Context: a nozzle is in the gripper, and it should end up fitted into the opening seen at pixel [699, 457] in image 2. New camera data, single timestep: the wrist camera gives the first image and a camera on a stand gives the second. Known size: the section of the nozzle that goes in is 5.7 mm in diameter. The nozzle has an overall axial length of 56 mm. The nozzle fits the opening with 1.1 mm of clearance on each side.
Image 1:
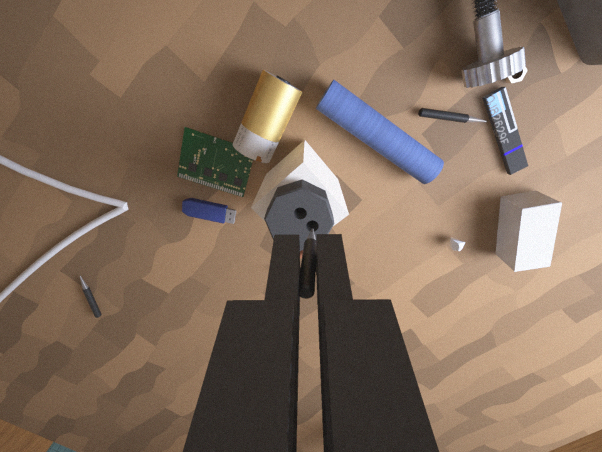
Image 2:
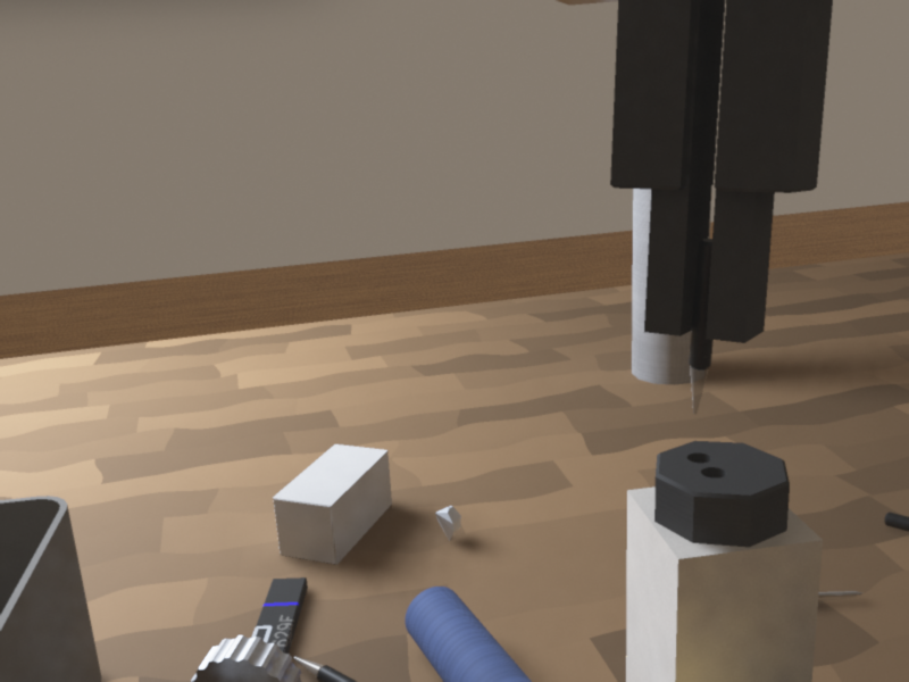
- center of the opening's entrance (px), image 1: (312,226)
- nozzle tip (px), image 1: (312,229)
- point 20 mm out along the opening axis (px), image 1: (312,241)
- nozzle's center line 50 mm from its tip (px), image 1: (306,283)
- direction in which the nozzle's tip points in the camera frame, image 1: [0.07, -0.44, 0.90]
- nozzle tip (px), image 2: (695,413)
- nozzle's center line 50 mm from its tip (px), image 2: (709,261)
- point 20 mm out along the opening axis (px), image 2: (700,401)
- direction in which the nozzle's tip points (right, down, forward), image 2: [0.00, 0.94, 0.33]
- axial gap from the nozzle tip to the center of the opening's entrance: 18 mm
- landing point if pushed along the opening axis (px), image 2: (693,466)
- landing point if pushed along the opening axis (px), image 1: (311,216)

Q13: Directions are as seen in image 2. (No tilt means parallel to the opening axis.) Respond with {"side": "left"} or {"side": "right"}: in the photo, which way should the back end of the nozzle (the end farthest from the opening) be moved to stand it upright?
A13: {"side": "left"}

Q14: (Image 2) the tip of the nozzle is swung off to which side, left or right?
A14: left

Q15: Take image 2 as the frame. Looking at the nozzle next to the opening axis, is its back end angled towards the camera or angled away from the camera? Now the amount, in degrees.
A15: towards, 1°

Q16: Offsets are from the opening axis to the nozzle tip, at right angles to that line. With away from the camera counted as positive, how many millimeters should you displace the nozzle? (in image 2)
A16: 7 mm

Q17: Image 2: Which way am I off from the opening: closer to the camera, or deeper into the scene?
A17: Closer to the camera.
